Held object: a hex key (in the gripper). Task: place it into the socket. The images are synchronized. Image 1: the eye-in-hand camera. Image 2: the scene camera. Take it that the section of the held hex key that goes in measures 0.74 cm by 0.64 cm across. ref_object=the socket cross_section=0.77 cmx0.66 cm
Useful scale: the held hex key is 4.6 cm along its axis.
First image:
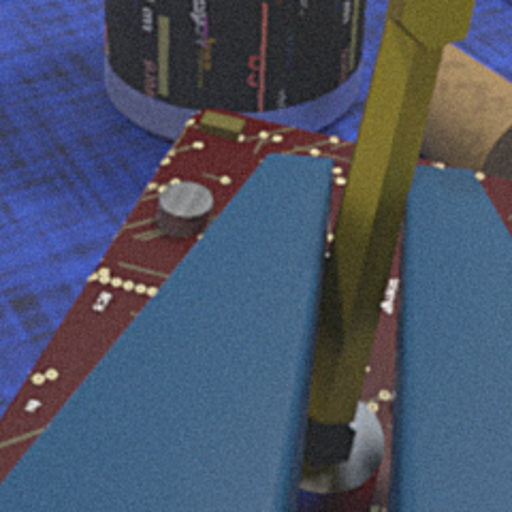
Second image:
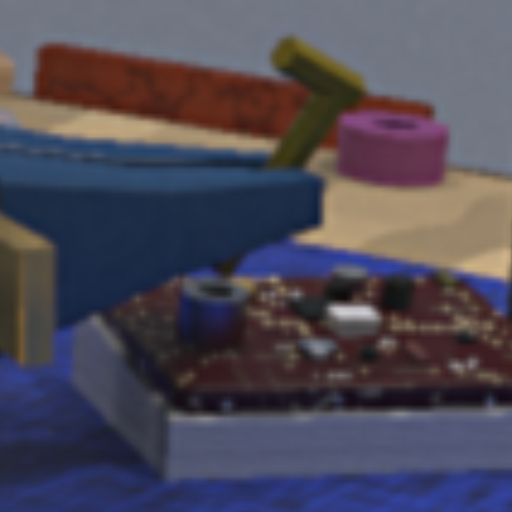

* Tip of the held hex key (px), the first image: (322, 412)
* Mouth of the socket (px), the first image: (322, 437)
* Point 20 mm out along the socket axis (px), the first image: (351, 287)
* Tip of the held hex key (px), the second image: (215, 270)
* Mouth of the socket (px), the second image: (215, 289)
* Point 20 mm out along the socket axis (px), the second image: (227, 190)
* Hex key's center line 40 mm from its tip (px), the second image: (332, 95)
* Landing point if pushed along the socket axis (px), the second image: (212, 288)
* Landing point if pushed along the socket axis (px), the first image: (317, 439)

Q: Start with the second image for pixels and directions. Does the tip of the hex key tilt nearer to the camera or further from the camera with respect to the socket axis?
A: Nearer

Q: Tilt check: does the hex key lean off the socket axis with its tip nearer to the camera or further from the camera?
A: Nearer

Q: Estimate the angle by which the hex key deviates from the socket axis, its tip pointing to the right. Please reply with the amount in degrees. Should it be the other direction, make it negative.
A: -27

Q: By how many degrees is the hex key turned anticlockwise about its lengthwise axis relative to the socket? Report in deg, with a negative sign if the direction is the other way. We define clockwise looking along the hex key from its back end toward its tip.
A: 10

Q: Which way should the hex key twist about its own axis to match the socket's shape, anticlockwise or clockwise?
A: Clockwise
